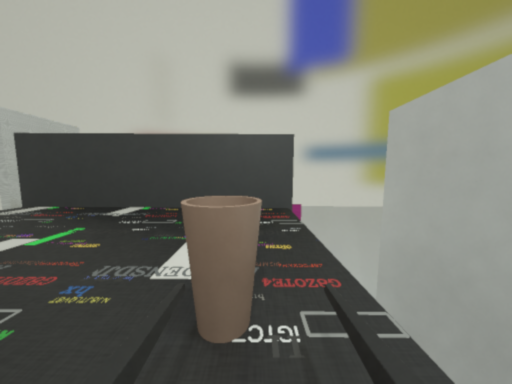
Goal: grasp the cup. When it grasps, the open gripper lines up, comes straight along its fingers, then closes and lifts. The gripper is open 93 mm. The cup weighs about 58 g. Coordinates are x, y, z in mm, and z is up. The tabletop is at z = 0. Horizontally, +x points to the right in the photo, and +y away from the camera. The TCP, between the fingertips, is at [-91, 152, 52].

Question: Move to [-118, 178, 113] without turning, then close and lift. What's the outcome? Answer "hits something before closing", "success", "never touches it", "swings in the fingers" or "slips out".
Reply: never touches it

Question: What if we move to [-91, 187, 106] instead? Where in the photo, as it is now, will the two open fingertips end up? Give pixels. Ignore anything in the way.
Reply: [199, 199] and [311, 199]

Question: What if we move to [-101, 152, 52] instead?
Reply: [169, 287] and [309, 287]
